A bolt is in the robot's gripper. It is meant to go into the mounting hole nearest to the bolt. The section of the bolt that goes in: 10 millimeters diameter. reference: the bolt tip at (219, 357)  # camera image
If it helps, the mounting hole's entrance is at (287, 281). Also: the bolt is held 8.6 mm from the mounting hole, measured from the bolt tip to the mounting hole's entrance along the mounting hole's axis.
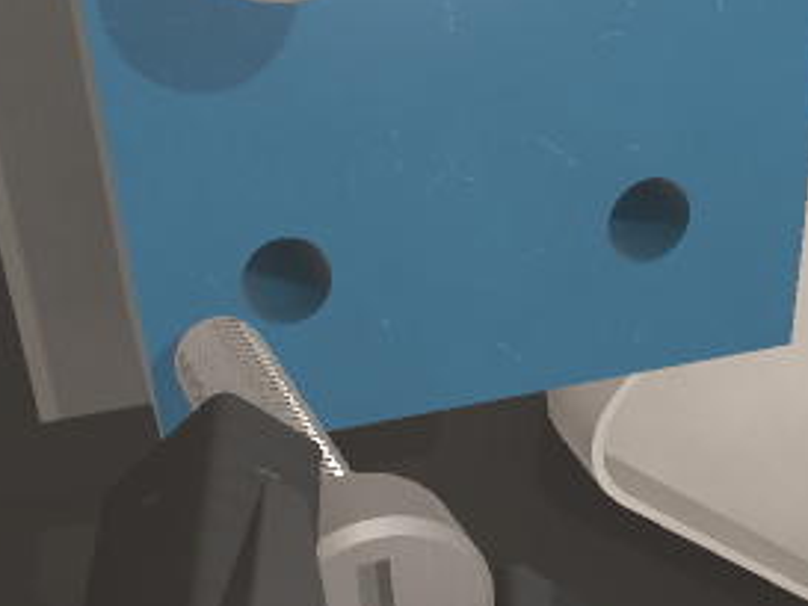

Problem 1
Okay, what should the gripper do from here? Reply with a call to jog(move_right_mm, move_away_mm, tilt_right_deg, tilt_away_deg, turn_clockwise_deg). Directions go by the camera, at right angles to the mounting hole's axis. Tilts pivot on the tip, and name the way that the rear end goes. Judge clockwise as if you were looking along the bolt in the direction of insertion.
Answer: jog(10.0, -1.0, -4, 0, 0)

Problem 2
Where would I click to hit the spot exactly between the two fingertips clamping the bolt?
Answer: (357, 552)

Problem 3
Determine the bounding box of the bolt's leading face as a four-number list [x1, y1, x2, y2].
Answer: [174, 315, 263, 399]

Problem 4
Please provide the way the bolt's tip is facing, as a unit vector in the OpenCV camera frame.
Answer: [-0.32, -0.49, 0.81]

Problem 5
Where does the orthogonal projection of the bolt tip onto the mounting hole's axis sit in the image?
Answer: (302, 312)

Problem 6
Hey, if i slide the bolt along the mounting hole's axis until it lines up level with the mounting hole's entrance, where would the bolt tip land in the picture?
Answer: (207, 325)

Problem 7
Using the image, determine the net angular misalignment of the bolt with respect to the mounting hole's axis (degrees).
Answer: 4.4 deg
